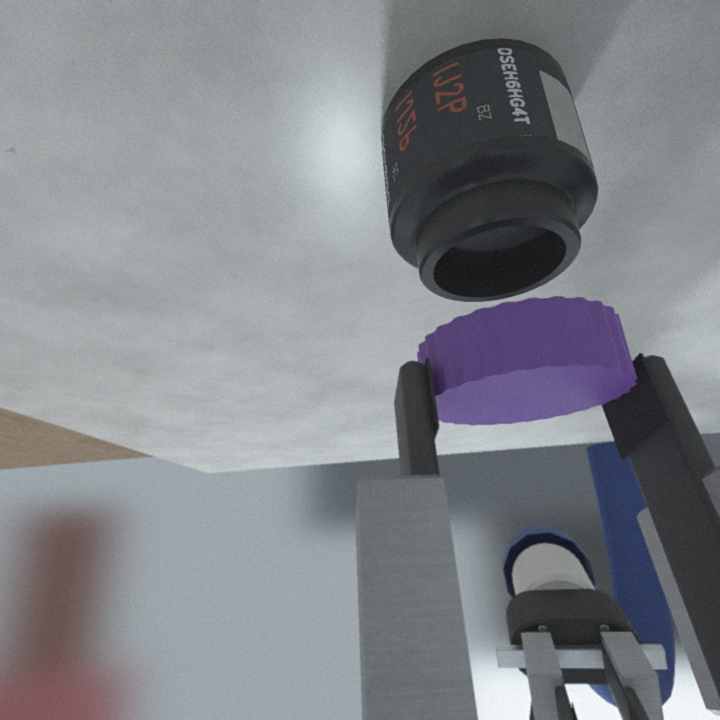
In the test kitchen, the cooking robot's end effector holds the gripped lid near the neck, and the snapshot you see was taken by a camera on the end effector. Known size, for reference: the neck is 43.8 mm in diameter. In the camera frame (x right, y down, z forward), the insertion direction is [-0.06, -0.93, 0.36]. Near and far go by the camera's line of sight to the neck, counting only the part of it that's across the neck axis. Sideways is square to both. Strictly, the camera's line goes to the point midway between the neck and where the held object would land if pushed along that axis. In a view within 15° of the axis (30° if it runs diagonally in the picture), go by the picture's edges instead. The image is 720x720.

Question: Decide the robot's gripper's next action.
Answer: It's lined up and straight, so guide it straight on.
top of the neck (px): (497, 266)
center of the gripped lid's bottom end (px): (513, 343)
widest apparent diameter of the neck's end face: 160 px
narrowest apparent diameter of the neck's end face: 77 px
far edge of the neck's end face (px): (504, 298)
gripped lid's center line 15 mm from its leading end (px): (523, 398)
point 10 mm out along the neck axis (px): (503, 297)
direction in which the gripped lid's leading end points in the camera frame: [-0.06, -0.93, 0.36]
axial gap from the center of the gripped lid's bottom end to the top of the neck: 24 mm
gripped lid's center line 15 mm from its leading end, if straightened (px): (523, 398)
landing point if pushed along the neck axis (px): (498, 265)
